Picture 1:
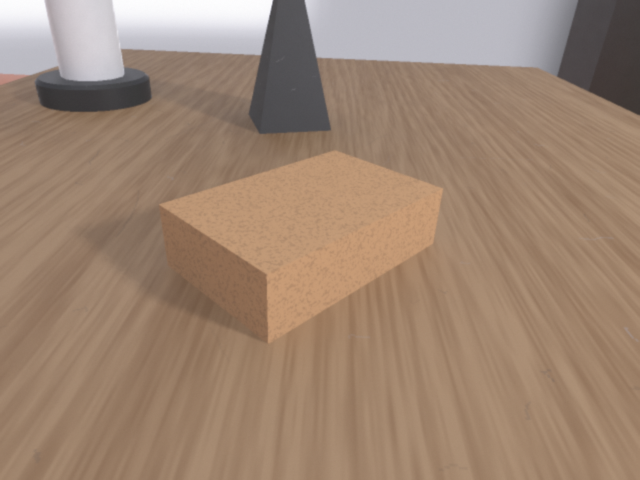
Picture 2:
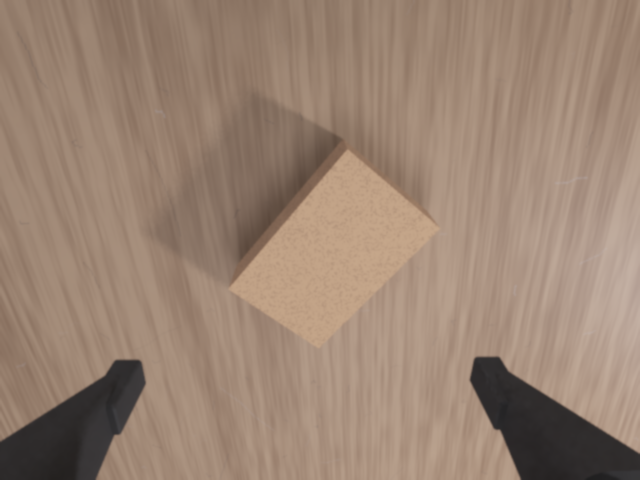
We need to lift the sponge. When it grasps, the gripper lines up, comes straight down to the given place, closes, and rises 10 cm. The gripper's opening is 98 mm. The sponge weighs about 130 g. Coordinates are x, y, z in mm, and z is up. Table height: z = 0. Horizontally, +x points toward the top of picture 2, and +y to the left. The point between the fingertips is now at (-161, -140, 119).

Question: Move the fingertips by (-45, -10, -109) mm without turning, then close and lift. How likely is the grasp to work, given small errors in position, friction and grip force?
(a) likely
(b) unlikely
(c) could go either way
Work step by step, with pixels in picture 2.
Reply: Open fingertips: (243, 301) and (409, 300)
Their height above the table: 10 mm
Way in: clear.
The fingers overlap it by 17 mm from their tips.
They meet a corner or a slope.
That's too steep for friction to hold.
Answer: b

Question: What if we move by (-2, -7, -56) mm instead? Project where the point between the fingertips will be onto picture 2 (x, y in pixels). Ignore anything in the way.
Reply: (325, 282)

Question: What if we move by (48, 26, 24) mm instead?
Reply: (179, 266)
